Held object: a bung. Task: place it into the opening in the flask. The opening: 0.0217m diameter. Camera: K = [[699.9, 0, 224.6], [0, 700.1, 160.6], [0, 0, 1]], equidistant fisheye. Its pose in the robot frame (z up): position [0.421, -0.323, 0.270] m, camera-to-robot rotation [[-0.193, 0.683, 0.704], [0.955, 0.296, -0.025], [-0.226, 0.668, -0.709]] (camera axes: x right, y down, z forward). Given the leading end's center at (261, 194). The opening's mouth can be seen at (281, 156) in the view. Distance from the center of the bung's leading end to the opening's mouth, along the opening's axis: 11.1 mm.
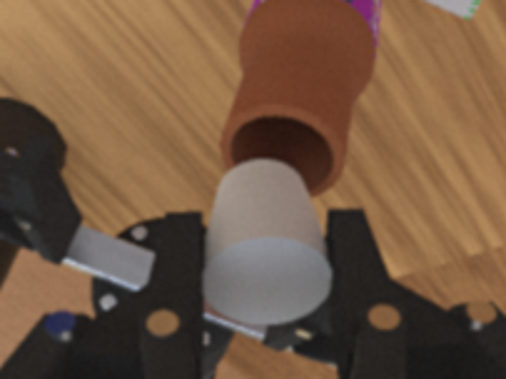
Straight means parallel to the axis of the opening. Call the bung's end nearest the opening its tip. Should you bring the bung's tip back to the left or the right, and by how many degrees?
The right, 12°
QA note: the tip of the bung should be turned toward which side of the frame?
Right
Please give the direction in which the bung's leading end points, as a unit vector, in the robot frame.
[0.14, -0.21, -0.97]
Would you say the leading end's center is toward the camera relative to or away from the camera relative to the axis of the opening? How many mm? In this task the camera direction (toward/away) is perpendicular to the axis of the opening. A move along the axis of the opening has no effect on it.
0.6 mm away
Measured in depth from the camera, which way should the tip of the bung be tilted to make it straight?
Toward the camera
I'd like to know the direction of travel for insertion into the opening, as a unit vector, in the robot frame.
[0.00, 0.00, -1.00]
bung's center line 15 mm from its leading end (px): (264, 248)
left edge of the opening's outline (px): (230, 143)
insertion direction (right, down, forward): [0.23, -0.67, 0.71]
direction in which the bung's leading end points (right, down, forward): [0.00, -0.62, 0.79]
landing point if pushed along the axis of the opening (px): (271, 156)
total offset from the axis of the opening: 2.1 mm
